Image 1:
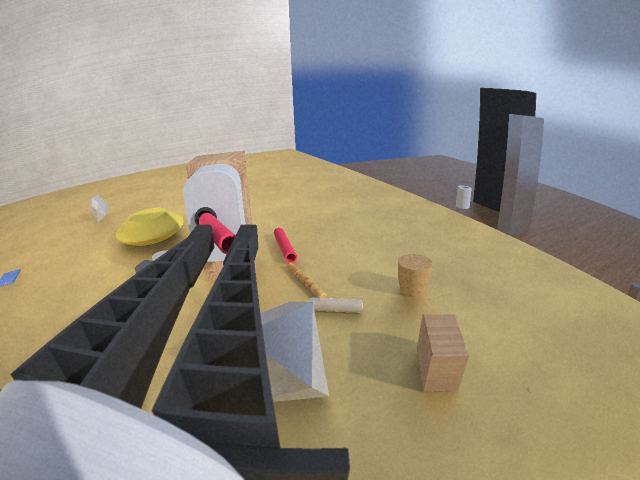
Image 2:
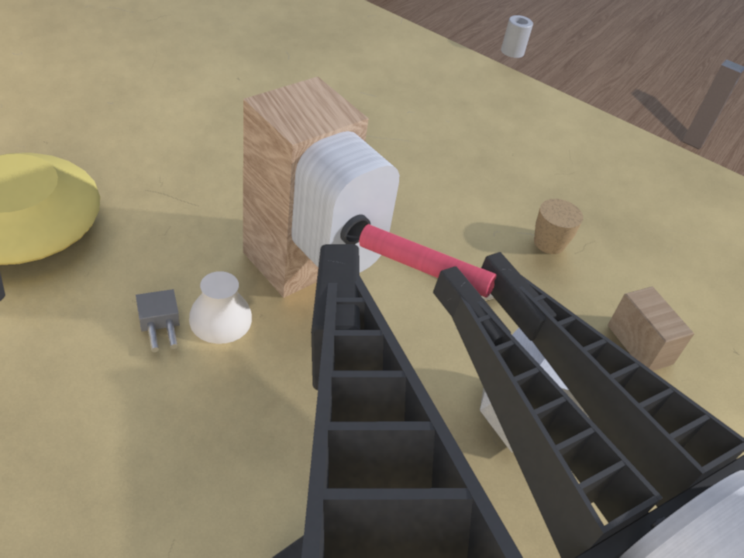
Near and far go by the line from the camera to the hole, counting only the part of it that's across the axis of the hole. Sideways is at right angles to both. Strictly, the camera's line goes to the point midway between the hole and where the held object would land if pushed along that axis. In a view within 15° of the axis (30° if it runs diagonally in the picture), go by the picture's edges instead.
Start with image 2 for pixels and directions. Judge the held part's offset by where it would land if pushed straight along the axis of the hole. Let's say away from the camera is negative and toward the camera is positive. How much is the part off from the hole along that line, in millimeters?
-1.1 mm

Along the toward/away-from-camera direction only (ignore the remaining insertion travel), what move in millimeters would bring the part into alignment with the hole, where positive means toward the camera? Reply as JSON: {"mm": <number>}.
{"mm": 1.1}

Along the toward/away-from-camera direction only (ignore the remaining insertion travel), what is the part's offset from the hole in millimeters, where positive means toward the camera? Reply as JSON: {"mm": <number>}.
{"mm": -1.1}

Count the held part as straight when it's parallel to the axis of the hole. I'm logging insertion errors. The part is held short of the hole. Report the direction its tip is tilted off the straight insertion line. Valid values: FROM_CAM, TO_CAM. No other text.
TO_CAM

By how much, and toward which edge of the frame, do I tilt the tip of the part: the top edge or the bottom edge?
20° toward the top edge

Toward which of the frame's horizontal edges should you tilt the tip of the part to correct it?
Toward the top edge

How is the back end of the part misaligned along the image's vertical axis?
Tilted up

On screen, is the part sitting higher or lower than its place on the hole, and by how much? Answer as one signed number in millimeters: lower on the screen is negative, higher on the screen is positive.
+1.1 mm

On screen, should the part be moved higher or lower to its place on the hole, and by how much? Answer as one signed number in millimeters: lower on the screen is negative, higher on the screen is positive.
-1.1 mm
